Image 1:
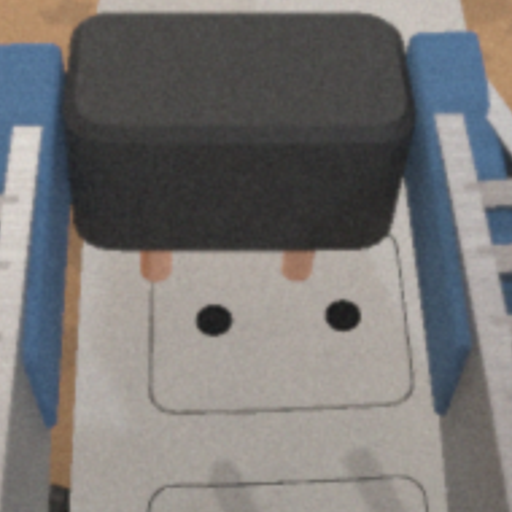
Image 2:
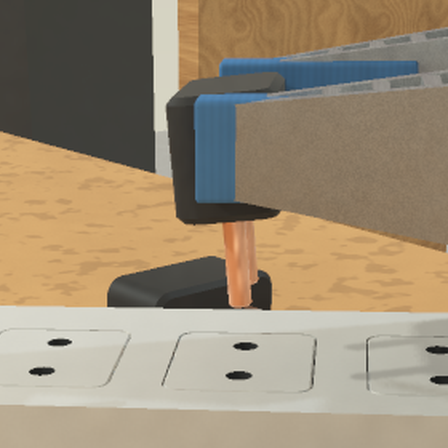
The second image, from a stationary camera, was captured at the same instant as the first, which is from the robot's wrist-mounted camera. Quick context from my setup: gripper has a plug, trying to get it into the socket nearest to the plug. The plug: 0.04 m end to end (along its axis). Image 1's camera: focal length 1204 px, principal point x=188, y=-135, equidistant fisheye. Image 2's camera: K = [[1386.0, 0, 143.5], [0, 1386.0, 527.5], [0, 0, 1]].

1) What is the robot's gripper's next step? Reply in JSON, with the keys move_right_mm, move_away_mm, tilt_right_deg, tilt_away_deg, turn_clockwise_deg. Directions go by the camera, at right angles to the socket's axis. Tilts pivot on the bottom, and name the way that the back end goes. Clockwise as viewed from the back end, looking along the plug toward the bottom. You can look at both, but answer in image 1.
{"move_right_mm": 7.5, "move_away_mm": 1.3, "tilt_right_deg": -2, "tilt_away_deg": -5, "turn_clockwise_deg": 0}
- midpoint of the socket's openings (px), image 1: x=278, y=318
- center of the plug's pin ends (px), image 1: x=226, y=271
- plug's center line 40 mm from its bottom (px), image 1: x=240, y=69
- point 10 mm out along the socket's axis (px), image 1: x=280, y=286
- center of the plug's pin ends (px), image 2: x=244, y=294
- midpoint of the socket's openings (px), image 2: x=242, y=360
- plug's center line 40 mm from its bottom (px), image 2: x=227, y=86
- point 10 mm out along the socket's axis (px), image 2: x=242, y=314
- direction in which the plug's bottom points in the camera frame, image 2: [0.11, 0.92, 0.38]
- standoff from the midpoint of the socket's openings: 16.6 mm
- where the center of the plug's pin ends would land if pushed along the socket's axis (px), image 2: x=243, y=372
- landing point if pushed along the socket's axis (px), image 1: x=227, y=325
